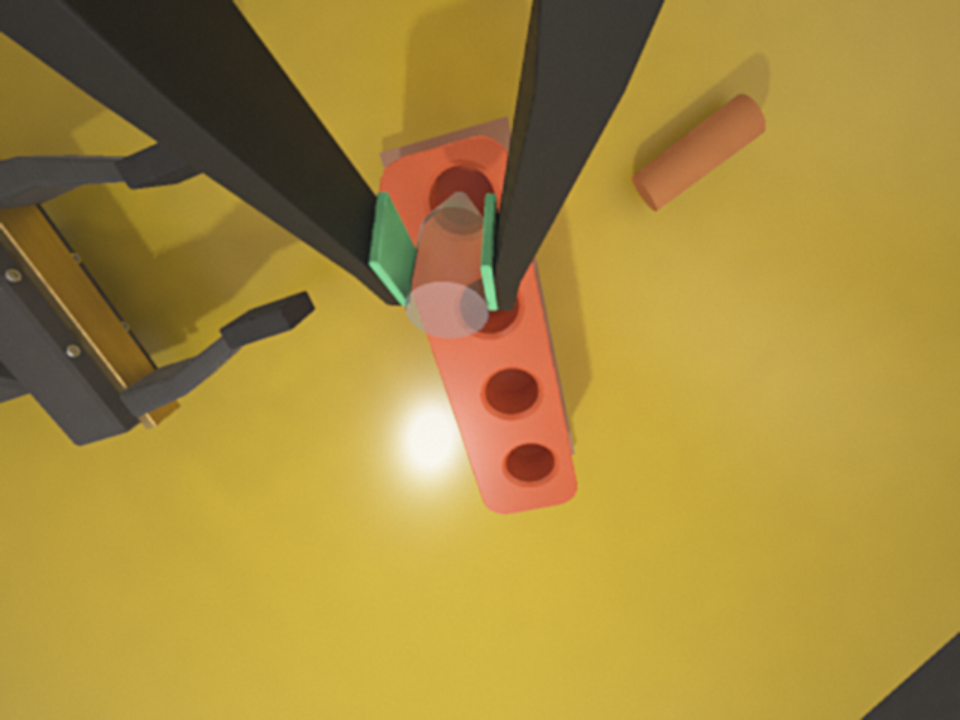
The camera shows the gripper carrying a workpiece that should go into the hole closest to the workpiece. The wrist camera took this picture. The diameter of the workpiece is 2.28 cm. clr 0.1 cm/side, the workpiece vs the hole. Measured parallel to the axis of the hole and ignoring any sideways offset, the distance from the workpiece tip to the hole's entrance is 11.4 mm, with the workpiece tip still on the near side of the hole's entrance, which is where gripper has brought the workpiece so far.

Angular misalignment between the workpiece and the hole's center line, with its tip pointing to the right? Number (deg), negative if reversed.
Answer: +2
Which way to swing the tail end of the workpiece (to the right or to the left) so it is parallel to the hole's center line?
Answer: Right
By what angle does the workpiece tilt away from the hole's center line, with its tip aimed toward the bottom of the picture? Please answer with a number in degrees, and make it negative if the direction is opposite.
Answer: -27
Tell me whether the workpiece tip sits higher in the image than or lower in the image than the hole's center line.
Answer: Higher
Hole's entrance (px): (462, 202)
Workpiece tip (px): (460, 199)
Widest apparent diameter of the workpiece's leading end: 17 px
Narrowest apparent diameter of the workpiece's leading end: 14 px
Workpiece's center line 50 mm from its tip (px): (447, 307)
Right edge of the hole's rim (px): (495, 202)
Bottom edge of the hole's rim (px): (462, 236)
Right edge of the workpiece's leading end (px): (468, 199)
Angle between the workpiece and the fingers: 65°
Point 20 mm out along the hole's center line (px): (459, 210)
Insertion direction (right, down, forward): [0.00, -0.45, 0.89]
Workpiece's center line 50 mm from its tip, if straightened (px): (450, 226)
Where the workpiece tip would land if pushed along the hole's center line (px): (461, 195)
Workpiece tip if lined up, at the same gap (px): (460, 206)
